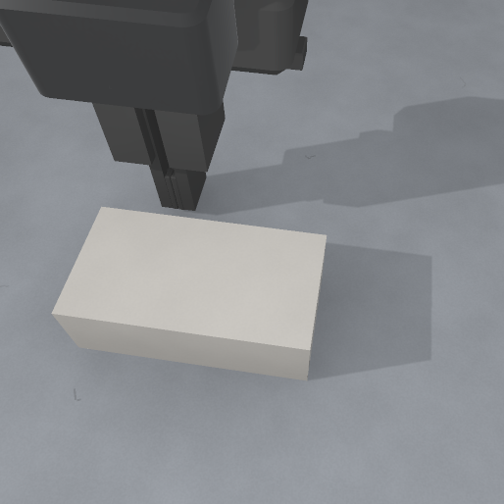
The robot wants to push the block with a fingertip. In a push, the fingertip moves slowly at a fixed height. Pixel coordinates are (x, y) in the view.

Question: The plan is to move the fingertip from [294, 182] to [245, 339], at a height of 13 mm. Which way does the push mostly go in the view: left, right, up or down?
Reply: down

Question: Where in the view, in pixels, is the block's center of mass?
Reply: [201, 291]

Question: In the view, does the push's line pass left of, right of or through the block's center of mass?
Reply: Right of it

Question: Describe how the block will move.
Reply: It slides, and turns clockwise by about 45° (seen from above).
